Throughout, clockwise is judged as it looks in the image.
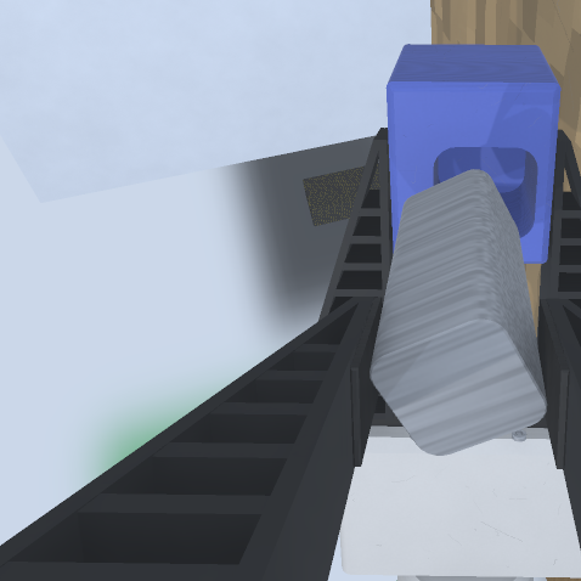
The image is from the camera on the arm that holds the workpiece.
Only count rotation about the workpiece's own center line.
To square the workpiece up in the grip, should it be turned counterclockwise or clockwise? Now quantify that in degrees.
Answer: clockwise, 26.9°
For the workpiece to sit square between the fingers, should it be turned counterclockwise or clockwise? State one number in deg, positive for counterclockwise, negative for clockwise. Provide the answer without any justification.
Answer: -26.9
